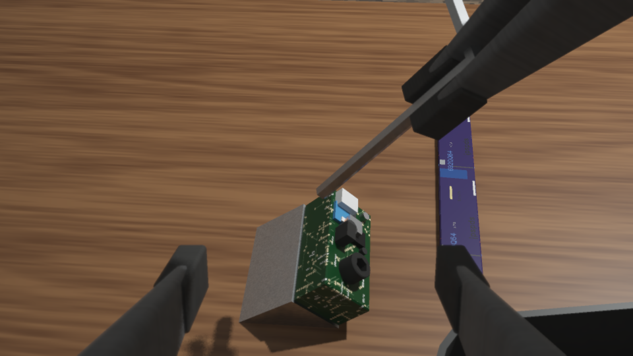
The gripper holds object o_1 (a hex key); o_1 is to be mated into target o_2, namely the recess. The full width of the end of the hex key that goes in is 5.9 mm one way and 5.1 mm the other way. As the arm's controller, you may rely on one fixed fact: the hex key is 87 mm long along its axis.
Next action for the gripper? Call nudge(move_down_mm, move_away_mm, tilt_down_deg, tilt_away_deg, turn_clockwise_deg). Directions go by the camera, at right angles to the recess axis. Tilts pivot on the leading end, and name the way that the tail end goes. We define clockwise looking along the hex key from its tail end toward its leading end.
nudge(33.7, 11.9, 5, 8, 17)
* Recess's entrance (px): (361,264)
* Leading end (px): (321,193)
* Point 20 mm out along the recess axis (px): (397,245)
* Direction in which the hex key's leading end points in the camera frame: [-0.56, 0.50, 0.66]
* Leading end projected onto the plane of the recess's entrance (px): (306,203)
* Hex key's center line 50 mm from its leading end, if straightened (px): (418,129)
